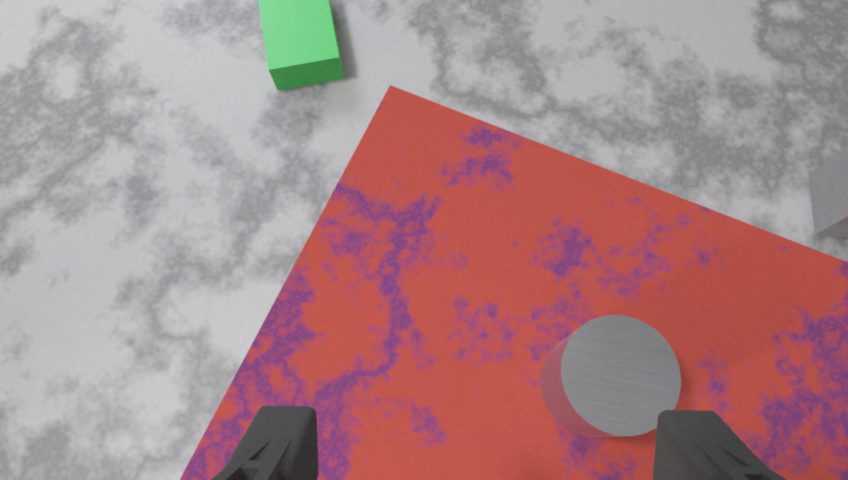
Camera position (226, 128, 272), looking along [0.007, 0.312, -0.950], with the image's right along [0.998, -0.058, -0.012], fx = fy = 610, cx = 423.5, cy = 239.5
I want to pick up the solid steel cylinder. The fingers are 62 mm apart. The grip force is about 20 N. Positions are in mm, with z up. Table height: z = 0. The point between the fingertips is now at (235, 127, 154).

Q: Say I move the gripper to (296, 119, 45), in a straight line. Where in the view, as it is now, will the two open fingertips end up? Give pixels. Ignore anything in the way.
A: (544, 454) and (722, 456)

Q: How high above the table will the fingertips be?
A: 45 mm

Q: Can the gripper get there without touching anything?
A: Yes
